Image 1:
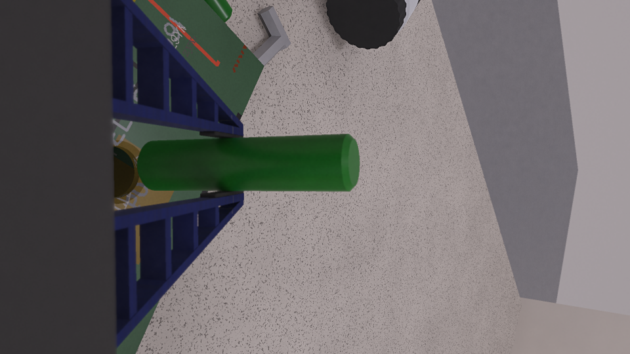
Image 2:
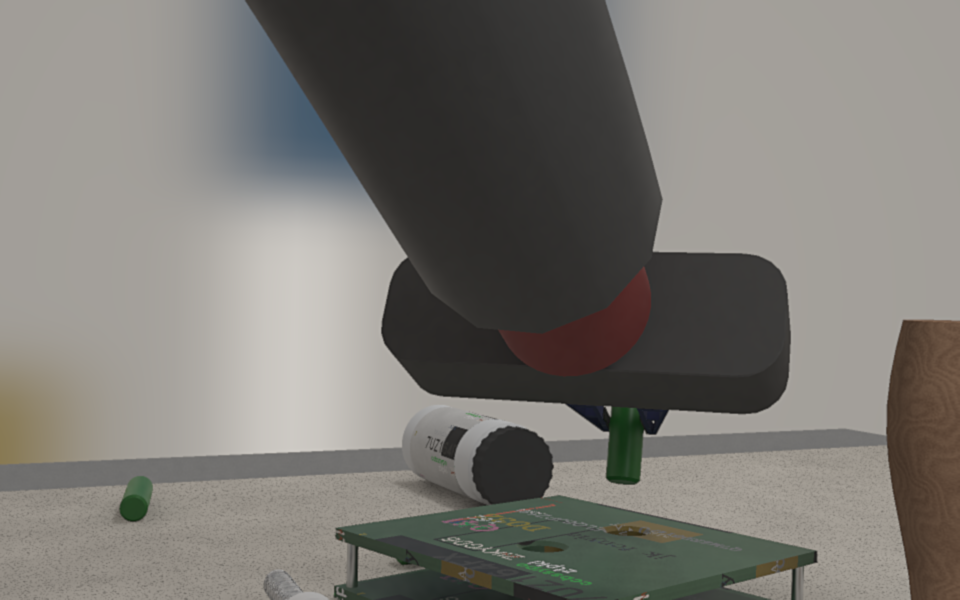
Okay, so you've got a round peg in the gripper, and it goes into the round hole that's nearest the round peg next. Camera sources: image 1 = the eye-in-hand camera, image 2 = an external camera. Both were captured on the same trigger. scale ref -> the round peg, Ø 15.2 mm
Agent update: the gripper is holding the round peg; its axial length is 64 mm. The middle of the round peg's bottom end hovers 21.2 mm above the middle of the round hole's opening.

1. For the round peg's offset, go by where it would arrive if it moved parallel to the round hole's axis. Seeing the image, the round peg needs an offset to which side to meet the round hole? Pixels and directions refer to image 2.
The right

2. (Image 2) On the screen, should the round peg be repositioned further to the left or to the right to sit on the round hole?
It should be repositioned further to the right.

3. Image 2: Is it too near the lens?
Yes

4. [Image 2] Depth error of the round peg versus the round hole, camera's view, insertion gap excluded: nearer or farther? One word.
nearer

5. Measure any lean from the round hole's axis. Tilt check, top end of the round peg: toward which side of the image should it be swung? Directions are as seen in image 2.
Left

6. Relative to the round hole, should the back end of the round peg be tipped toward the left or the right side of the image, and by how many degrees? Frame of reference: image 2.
Toward the left side, 2.6 degrees

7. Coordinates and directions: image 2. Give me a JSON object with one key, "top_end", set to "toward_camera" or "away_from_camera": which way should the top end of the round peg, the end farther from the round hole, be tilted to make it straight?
{"top_end": "toward_camera"}
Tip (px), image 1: [150, 165]
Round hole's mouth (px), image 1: [118, 172]
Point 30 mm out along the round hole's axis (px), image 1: [172, 173]
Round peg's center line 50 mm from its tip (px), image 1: [304, 163]
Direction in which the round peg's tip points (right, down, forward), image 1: [-0.95, 0.00, 0.32]
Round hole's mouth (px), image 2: [626, 530]
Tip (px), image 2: [622, 482]
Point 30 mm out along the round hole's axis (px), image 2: [628, 462]
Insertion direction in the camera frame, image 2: [-0.03, 1.00, 0.02]
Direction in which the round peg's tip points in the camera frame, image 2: [-0.11, 0.95, -0.29]
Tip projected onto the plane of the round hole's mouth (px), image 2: [621, 530]
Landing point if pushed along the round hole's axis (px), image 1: [114, 165]
